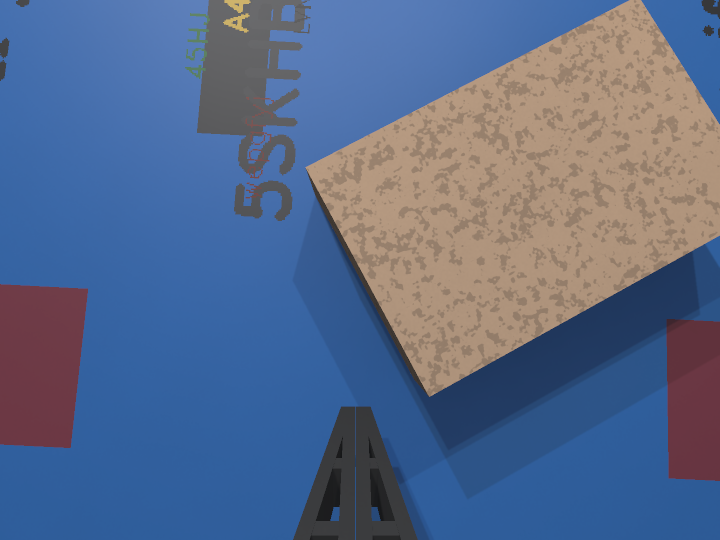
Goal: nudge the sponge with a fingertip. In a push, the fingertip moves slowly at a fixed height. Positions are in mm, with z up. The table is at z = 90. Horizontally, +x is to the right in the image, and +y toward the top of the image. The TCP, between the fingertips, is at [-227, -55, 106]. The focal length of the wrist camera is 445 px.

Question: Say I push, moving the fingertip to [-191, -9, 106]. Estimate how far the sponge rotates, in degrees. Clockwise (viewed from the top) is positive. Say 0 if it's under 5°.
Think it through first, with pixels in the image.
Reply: The push goes from [355, 420] to [480, 255].
In the image, it goes mostly up.
The center of mass is at [518, 200].
The push's line passes through the center of mass.
Pushing up, through the center of mass, slides it with almost no turn.
Answer: 0

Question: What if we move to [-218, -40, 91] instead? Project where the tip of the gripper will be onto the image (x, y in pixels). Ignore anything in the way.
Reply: [385, 360]

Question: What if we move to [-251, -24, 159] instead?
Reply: [211, 303]

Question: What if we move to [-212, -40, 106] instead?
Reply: [409, 366]
